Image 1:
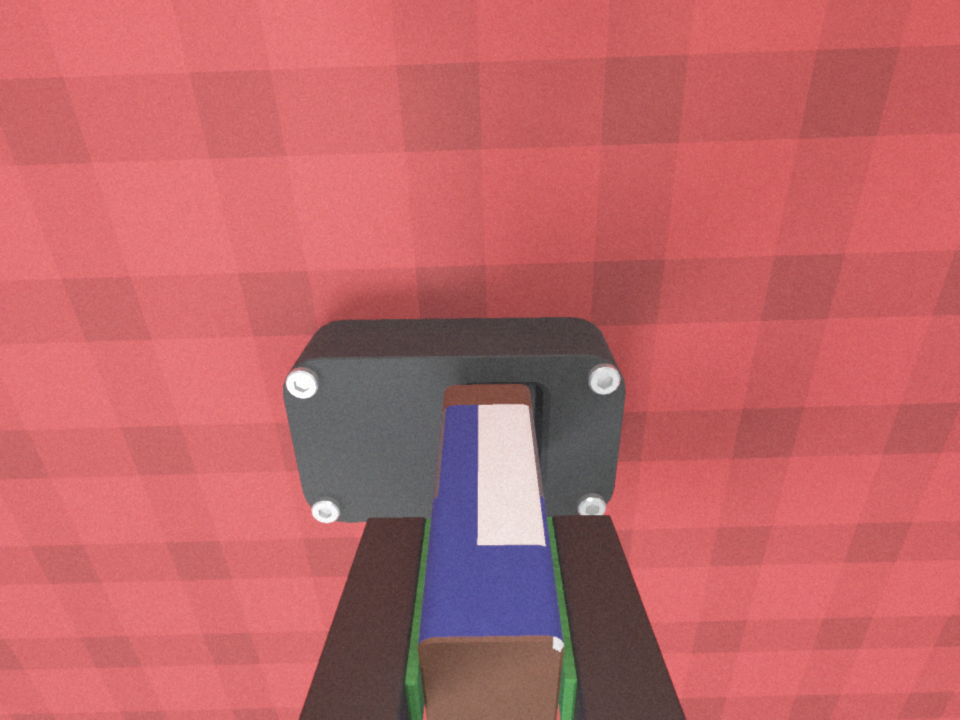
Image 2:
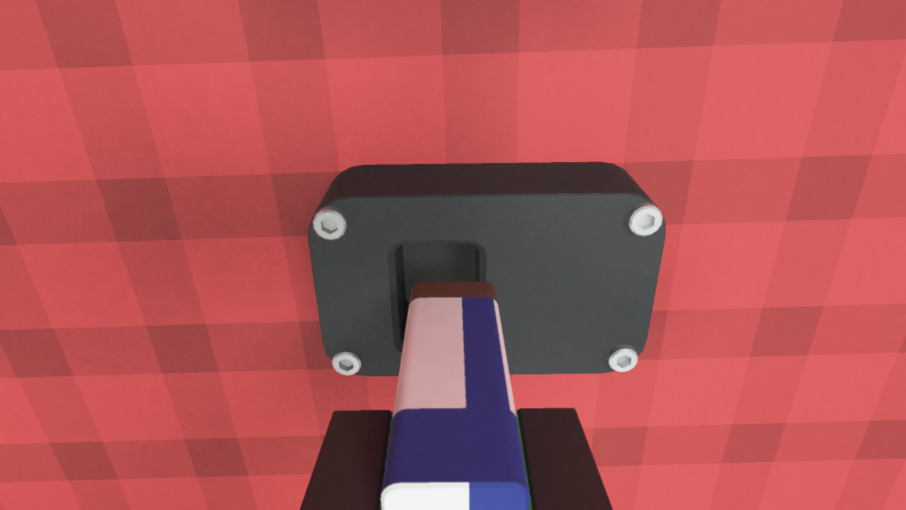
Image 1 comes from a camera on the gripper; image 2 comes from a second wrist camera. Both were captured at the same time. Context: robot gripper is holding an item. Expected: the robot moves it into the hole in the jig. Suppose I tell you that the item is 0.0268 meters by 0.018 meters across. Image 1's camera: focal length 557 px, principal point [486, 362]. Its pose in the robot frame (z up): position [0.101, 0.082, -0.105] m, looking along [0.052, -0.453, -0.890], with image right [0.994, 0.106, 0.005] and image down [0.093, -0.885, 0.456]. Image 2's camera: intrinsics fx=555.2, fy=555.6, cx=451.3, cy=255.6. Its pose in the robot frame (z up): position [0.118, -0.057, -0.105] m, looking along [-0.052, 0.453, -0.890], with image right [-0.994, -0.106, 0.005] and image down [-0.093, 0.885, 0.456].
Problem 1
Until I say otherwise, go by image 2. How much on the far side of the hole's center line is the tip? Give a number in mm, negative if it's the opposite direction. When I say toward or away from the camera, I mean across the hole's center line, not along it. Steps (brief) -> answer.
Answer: Image 2: tip at [453, 335], hole at [438, 300]
Image 1: tip at [487, 434], hole at [502, 439]
Let g be the gap along the axis, d the offset away from image 2's camera, and s the offset to the right in image 2
s ≈ 3.5 mm
In image 2 it looks 7.6 mm out along the axis: 0.53 g + 0.85 d - 0.02 s = 7.6
In image 1 it looks -1.1 mm out along the axis: 0.57 g - 0.82 d - 0.06 s = -1.1
Solving: g = 6.0 mm, d = 5.3 mm
Answer: +5.3
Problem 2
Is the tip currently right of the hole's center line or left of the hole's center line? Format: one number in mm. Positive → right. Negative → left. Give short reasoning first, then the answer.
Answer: Tip at [453, 335], hole at [438, 300]
Gap along the axis ≈ 5.9 mm
Pushed straight in, it lands at [453, 320]
Its miss has a component of 15.5 px right
Scale that way ≈ 4.39 px/mm
Offset = 15.5 / 4.39 = 3.5 mm
Answer: +3.5
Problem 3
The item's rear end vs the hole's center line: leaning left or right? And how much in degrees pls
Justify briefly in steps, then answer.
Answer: Tip at [453, 335]
30 mm back along its center line: [454, 427]
If it were straight, that would be at [455, 437]
The difference has a component of 0.6 px left
At about 5.83 px/mm, that's 0.6 / 5.83 = 0.1 mm
Its rear end leans asin(0.1 / 30) = 0° that way
Answer: 0°
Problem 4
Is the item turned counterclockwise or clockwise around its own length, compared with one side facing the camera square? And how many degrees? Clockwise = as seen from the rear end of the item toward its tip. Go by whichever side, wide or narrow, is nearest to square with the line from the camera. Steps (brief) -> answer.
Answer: Across its tip, its midline runs from [415, 336] to [492, 335]
Square to the camera, that would run from [415, 336] to [492, 335]
So it's rolled about 0°
Answer: 0°
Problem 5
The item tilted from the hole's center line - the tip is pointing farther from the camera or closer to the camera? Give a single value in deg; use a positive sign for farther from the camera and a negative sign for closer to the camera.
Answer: +4
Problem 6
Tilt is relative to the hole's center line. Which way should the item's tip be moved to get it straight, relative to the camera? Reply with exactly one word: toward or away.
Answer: toward
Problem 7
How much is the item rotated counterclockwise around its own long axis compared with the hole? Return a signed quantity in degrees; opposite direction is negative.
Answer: 0
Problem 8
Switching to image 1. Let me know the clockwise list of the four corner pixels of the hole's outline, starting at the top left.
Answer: [460, 388], [544, 387], [540, 485], [464, 486]
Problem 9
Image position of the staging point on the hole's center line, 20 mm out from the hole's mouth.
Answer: [505, 497]
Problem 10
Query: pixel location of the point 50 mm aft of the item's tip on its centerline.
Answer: [490, 657]
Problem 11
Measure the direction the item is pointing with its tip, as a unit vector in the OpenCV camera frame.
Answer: [-0.01, -0.52, 0.86]
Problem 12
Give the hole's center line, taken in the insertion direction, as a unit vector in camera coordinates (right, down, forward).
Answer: [0.00, -0.46, 0.89]
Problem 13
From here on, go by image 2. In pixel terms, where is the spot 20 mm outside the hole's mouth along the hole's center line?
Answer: [436, 355]
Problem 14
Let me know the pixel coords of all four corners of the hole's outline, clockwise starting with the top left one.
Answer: [393, 246], [480, 245], [478, 349], [400, 350]
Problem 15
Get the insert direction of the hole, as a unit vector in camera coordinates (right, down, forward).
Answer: [0.00, -0.46, 0.89]
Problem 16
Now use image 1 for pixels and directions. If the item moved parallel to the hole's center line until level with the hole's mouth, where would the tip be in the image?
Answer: [487, 419]
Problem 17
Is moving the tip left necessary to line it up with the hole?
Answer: no
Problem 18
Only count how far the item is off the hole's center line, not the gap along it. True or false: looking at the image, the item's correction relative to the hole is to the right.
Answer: True
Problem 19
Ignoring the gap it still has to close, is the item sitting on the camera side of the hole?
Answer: Yes
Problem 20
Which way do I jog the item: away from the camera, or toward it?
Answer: away
